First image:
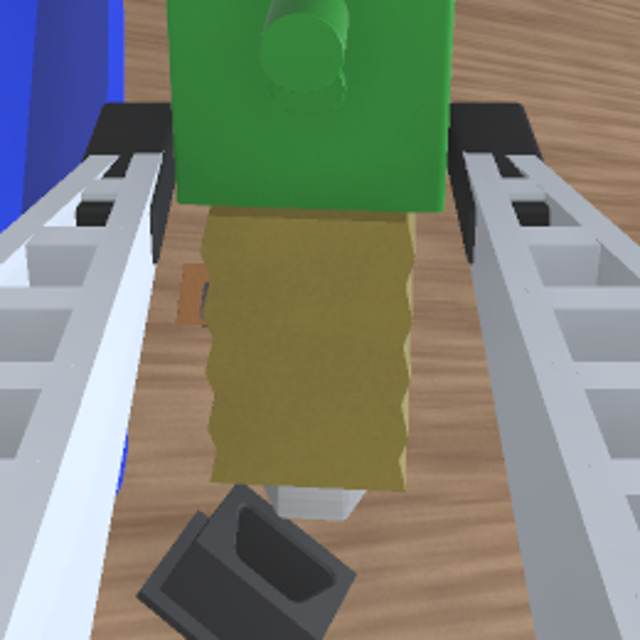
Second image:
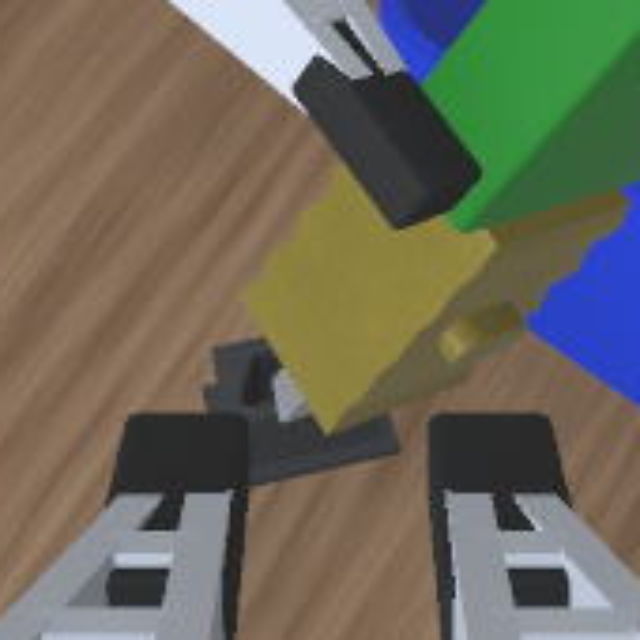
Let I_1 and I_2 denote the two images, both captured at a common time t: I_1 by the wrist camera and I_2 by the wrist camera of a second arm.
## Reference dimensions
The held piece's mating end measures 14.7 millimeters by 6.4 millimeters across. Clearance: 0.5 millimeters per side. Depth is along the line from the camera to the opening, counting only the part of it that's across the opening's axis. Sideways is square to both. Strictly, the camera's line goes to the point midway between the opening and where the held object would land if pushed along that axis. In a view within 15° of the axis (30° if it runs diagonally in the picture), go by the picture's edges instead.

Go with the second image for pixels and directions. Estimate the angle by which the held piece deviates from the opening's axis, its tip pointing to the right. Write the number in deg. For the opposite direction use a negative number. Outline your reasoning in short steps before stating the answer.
Tip at (309, 390)
50 mm back along its center line: (516, 156)
If it were straight, that would be at (296, 160)
The difference has a component of 223.6 px to the right
At about 9.26 px/mm, that's 223.6 / 9.26 = 24.1 mm
Its rear end leans asin(24.1 / 50) = 29° that way, so its tip points to the left
Final answer: -29
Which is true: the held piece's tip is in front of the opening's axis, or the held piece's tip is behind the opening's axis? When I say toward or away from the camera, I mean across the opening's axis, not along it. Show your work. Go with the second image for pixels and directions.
The second image: tip at (309, 390), opening at (296, 369)
The first image: tip at (313, 502), opening at (278, 557)
Let g be the gap along the axis, d the offset away from the second image's camera, and s the offset to the right in the second image
s ≈ 1.5 mm
In the second image it looks -2.8 mm out along the axis: 0.5 g + 0.87 d - 0.01 s = -2.8
In the first image it looks 8.3 mm out along the axis: 0.62 g - 0.79 d + 0.04 s = 8.3
Solving: g = 5.3 mm, d = -6.3 mm
Final answer: In front
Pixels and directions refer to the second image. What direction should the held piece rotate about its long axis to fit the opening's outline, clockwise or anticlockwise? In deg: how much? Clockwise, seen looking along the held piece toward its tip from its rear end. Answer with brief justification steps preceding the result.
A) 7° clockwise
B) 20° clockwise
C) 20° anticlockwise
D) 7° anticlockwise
Across its tip, its midline runs from (297, 371) to (321, 409)
Matched to the opening, that would run from (304, 370) to (315, 410)
So it's rolled about 20° anticlockwise
Final answer: B
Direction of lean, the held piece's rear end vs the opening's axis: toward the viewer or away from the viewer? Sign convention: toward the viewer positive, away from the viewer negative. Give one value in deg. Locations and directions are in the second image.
-4
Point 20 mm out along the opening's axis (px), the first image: (345, 479)
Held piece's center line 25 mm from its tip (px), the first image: (313, 352)
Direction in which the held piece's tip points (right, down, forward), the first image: [0.00, 0.92, 0.40]
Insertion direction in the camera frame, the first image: [-0.44, 0.72, 0.55]
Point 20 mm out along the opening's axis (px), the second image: (291, 289)
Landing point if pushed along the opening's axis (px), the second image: (310, 410)
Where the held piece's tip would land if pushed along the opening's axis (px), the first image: (296, 522)
